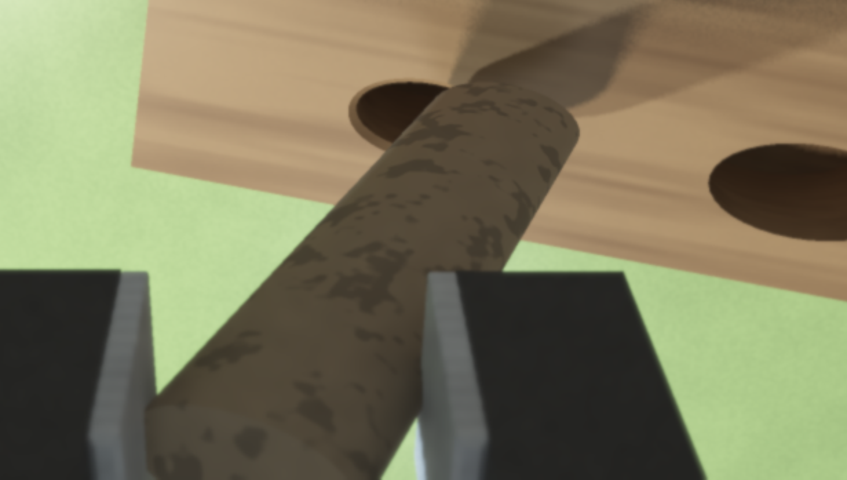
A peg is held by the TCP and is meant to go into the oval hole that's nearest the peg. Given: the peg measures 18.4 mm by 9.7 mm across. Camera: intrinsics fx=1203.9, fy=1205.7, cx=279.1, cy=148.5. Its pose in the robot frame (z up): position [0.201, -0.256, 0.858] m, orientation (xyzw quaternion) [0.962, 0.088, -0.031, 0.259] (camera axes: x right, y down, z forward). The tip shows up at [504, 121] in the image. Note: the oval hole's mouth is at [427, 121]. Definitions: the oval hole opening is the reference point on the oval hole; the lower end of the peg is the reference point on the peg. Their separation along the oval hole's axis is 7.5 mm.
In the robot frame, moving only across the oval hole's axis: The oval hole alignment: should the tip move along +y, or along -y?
-y

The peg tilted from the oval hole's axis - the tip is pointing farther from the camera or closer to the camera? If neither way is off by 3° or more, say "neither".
farther

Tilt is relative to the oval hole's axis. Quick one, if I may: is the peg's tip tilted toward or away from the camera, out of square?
Away

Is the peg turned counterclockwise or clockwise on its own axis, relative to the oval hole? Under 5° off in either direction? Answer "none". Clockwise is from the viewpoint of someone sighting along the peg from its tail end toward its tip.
counterclockwise

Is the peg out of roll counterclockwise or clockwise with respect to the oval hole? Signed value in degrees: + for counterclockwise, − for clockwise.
9

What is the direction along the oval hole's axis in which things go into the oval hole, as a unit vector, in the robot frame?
[0.00, 0.00, -1.00]

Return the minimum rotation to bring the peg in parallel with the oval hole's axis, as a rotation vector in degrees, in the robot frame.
[3, 19, 0]

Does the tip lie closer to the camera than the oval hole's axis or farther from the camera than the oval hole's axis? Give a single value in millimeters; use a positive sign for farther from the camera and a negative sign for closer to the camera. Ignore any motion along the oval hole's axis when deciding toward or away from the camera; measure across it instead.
-3.3

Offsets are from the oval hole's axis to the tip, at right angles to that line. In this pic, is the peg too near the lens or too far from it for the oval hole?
Too near

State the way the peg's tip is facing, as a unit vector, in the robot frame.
[0.33, -0.05, -0.94]

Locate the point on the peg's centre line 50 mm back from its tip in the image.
[355, 318]

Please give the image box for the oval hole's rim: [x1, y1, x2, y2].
[355, 85, 498, 157]

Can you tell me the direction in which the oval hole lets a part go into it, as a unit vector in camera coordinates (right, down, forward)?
[0.10, -0.49, 0.86]

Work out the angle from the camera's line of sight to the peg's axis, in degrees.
25°

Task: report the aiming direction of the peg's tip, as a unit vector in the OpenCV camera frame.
[0.41, -0.36, 0.84]

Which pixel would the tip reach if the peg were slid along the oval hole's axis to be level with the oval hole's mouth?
[500, 93]
